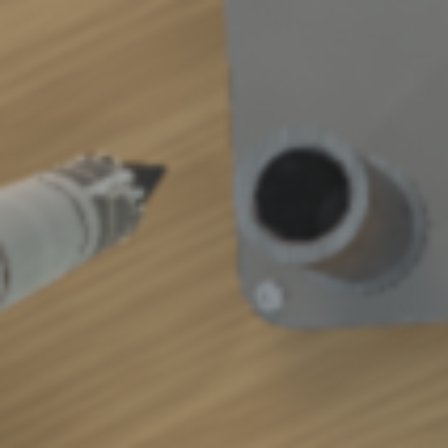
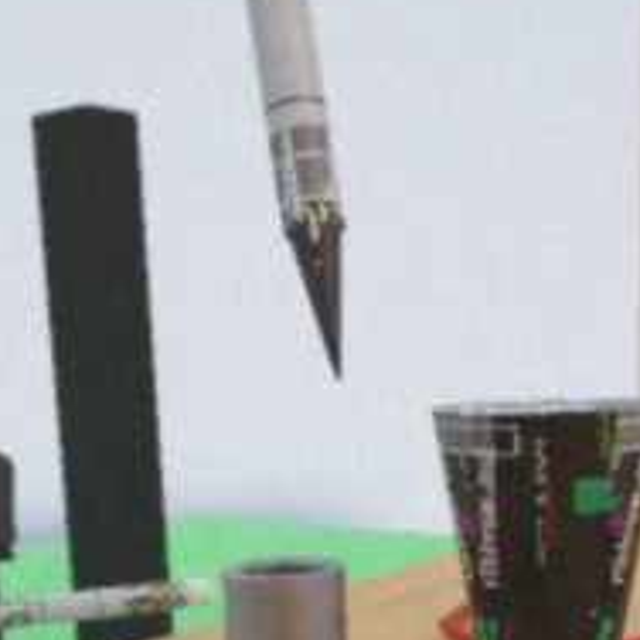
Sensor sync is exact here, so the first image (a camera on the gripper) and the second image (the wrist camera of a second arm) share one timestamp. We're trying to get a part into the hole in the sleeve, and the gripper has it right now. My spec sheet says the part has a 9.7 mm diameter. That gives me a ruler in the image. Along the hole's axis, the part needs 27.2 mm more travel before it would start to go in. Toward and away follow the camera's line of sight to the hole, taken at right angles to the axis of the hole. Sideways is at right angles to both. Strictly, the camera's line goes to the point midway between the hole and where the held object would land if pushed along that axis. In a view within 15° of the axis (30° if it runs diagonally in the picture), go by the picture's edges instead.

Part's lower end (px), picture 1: (162, 169)
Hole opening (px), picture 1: (299, 194)
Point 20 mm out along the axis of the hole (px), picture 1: (265, 176)
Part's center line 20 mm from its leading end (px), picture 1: (108, 196)
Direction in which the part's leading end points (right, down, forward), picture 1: [0.20, -0.24, 0.95]
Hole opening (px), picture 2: (282, 567)
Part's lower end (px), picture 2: (338, 379)
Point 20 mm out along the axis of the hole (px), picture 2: (276, 433)
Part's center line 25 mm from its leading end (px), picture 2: (312, 216)
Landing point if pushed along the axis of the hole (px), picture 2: (345, 558)
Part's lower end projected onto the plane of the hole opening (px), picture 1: (222, 195)

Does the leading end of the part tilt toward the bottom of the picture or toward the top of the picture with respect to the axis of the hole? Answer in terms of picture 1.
Up

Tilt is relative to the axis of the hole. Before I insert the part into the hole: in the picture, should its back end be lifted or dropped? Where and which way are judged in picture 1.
Lifted

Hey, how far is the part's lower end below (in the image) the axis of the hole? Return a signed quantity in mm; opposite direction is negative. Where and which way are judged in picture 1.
4.6

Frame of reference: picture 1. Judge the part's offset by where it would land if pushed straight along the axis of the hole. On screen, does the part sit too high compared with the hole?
No

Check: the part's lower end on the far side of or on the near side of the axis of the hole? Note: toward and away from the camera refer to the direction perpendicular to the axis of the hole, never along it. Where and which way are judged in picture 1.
Far side

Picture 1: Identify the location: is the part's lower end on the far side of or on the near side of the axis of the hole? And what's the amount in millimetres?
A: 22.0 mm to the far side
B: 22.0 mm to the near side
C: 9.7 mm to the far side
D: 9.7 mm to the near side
C
